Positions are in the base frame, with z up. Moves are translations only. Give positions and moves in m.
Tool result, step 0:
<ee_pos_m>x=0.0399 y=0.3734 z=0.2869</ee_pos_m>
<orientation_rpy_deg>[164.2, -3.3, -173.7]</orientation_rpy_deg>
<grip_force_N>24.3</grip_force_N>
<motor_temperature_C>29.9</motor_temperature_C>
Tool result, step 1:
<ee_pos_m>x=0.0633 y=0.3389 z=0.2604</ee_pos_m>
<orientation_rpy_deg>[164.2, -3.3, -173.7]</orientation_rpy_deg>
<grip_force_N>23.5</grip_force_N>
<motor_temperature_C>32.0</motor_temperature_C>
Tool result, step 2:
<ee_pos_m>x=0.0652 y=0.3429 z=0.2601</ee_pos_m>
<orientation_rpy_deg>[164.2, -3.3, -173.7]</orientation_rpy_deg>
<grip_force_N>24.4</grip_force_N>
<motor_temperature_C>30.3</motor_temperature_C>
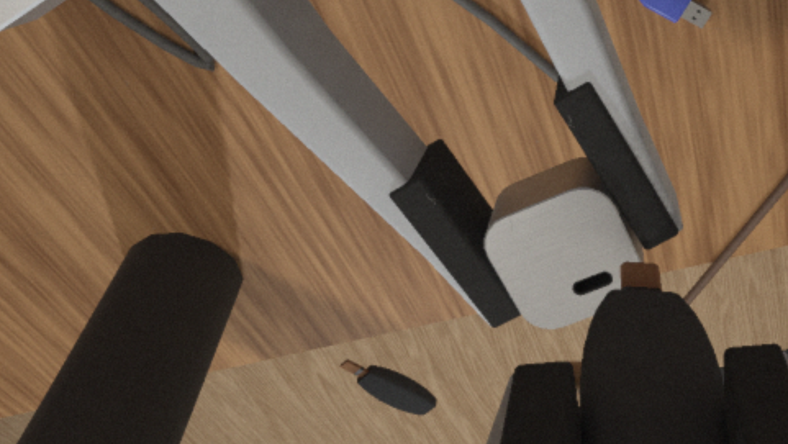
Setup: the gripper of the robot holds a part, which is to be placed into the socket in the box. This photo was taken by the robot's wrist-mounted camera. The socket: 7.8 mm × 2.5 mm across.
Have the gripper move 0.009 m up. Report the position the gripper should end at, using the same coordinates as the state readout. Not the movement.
x=0.0652 y=0.3429 z=0.2691

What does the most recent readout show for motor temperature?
30.3 C
